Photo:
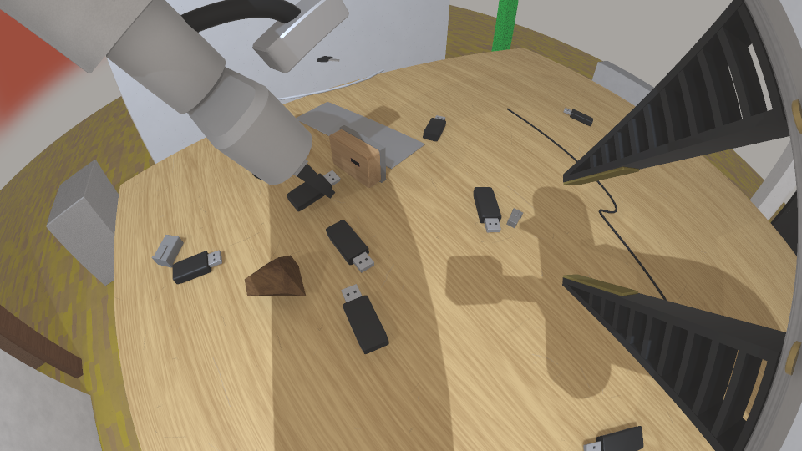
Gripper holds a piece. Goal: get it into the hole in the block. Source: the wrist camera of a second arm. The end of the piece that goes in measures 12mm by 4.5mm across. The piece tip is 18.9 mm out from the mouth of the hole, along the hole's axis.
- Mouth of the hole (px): (355, 162)
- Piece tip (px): (336, 175)
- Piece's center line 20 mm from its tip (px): (318, 186)
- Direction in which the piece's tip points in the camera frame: [0.69, -0.55, 0.47]
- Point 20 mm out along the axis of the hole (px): (338, 172)
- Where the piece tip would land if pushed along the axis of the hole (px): (351, 165)
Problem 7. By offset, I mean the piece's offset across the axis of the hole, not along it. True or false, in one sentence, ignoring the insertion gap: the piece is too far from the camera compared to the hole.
True, it is too far from the camera.
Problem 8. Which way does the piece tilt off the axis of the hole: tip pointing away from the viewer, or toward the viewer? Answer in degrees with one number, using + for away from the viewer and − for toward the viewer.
-1
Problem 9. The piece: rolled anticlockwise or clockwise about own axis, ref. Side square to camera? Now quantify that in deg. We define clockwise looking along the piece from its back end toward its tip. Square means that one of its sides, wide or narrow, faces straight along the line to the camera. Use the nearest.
Unclear from this view: somewhere between 24° anticlockwise and 60° anticlockwise. I'd look again from closer, or from another side.
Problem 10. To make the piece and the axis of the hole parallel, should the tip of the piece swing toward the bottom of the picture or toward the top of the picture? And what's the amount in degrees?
0°
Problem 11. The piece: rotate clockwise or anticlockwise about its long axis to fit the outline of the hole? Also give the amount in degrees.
Unclear from this view: probably between 10° anticlockwise and 47° anticlockwise. A closer look or another angle would help.
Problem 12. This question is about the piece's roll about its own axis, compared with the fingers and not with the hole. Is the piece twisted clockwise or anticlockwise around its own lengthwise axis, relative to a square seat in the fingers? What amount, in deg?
Unclear from this view: somewhere between 32° clockwise and 4° anticlockwise. I'd look again from closer, or from another side.
